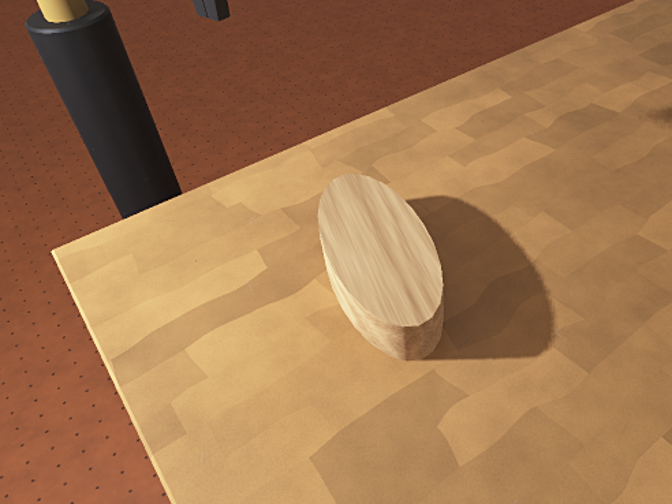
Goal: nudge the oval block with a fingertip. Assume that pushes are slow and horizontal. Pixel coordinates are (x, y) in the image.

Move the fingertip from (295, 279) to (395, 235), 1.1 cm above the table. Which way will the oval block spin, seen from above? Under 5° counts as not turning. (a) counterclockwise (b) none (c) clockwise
c
